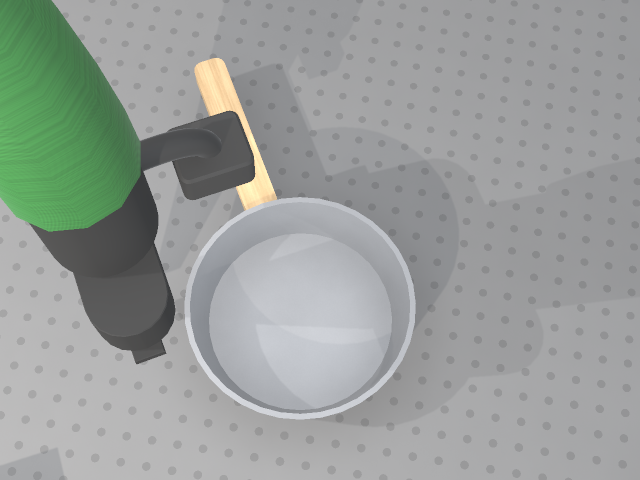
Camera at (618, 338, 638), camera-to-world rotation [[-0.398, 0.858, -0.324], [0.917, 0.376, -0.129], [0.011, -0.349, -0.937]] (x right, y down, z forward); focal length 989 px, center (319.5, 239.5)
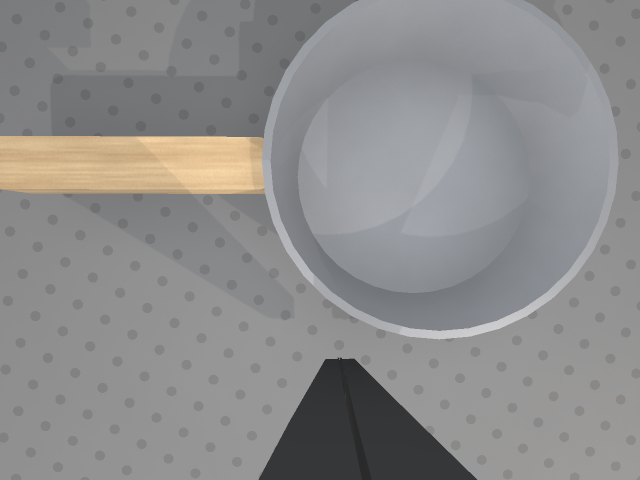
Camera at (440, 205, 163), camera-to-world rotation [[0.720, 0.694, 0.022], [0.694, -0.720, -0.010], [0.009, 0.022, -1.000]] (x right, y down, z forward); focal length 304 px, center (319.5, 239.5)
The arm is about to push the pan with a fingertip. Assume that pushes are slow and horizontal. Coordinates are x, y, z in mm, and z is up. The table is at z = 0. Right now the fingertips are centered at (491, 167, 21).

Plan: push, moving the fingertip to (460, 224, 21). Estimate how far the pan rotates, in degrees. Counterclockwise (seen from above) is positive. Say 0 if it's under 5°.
0
